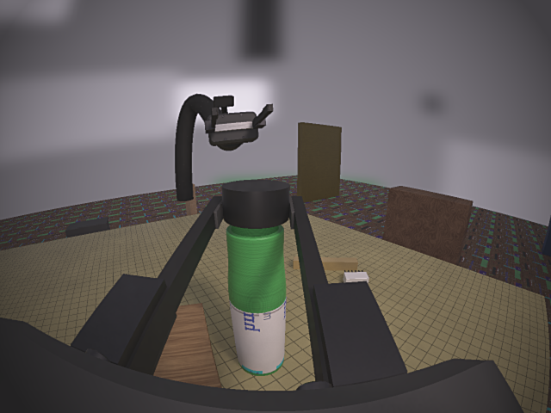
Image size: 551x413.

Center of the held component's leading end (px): [256, 217]
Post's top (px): [254, 227]
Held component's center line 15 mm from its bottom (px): [255, 193]
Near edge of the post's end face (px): [255, 238]
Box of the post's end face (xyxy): [227, 219, 282, 238]
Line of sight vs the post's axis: 69.8°
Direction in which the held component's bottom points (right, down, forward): [-0.01, 0.96, 0.27]
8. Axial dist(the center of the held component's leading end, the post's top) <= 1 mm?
No
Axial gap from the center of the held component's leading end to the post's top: 6.2 mm
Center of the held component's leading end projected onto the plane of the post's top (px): [256, 226]
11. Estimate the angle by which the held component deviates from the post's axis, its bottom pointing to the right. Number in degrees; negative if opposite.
-0.5
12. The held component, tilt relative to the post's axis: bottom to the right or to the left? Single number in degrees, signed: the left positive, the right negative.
0.5
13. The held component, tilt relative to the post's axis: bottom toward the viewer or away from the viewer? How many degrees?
Away, 0.4°
